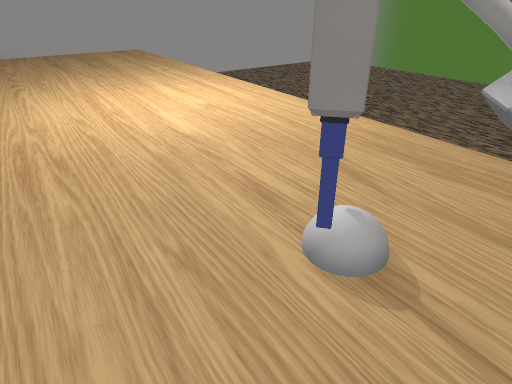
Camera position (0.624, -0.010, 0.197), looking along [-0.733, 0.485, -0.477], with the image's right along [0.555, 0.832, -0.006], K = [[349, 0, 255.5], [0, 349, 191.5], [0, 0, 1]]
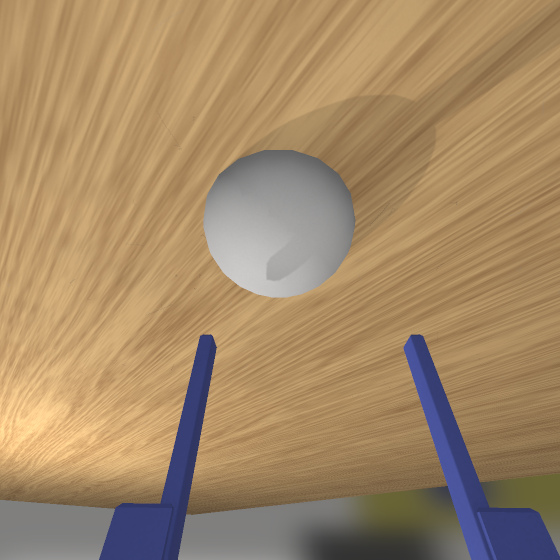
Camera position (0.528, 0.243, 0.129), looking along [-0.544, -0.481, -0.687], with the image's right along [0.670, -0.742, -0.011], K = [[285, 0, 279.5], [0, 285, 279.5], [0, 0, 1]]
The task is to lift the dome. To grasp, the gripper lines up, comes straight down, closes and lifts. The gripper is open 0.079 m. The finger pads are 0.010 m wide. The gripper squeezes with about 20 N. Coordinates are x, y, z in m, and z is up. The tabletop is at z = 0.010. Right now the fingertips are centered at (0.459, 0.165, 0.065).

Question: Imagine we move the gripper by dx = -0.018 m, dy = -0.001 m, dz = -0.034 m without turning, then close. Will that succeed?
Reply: No.
